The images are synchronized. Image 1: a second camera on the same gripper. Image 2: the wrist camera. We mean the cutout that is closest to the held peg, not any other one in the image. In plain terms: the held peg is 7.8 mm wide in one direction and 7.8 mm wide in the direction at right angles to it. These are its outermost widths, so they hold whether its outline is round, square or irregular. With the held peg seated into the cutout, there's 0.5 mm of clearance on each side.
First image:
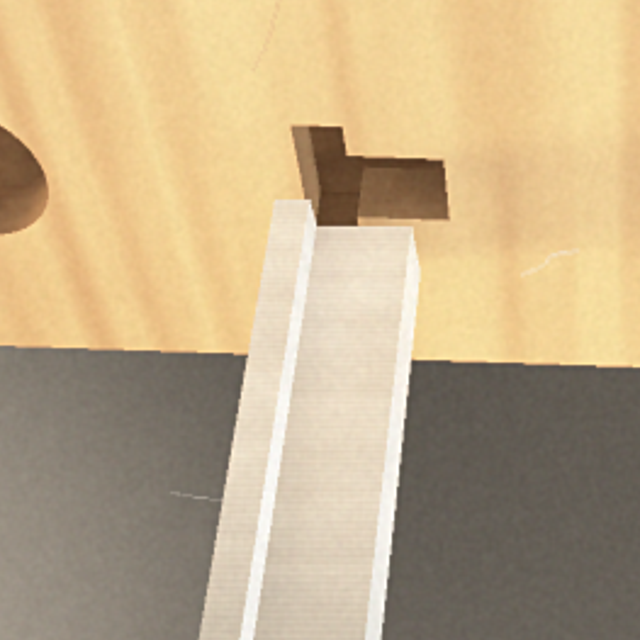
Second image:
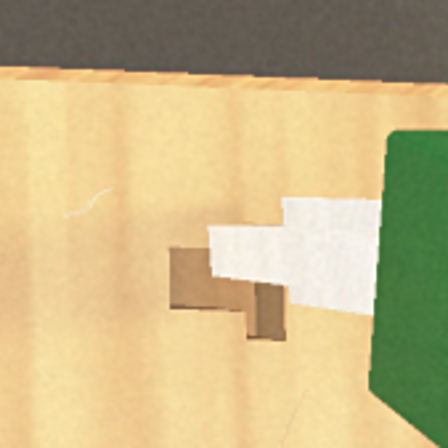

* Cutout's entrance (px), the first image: (374, 187)
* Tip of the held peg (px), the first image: (352, 247)
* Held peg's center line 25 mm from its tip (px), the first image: (307, 578)
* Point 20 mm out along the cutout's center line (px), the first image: (341, 442)
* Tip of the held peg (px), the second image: (260, 250)
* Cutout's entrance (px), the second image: (226, 280)
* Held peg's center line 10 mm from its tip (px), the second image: (332, 256)
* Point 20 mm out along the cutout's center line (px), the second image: (375, 299)
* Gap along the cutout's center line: 2.5 mm
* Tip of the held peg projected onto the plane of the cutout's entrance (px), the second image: (244, 248)
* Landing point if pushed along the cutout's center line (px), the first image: (356, 218)
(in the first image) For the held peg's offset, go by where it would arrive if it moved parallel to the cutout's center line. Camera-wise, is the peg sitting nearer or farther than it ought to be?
farther
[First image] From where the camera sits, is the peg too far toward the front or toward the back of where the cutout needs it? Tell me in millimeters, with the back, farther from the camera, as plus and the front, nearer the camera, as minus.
+2.7 mm
